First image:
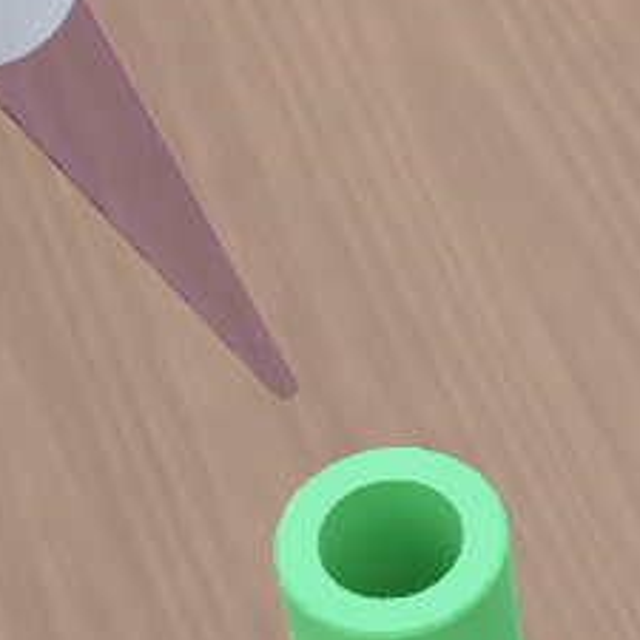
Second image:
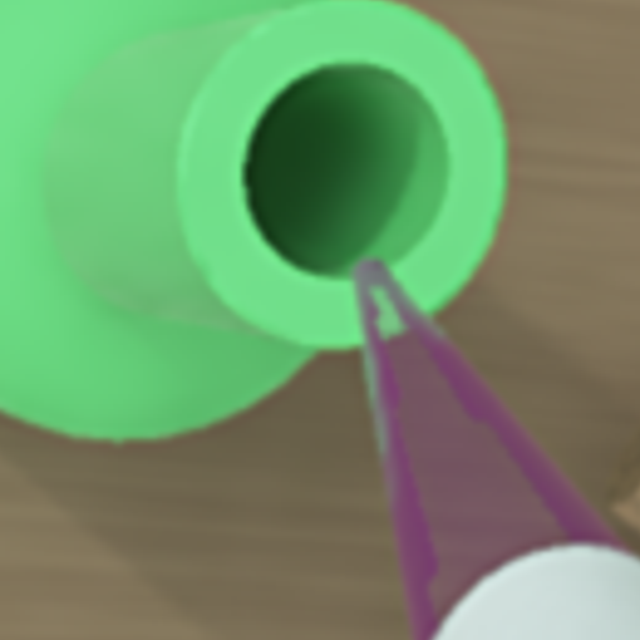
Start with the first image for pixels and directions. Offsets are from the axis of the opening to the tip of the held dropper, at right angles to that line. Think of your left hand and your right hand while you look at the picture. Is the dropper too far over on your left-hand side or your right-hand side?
It's too far over on the left-hand side.

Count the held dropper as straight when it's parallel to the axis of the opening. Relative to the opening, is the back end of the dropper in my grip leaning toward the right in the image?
No

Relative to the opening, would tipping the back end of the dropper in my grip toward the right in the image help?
Yes

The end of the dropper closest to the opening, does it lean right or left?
It leans right.

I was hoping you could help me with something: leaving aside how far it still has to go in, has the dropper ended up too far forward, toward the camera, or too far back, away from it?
back

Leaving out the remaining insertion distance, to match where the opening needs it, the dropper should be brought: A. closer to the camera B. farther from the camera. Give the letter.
A
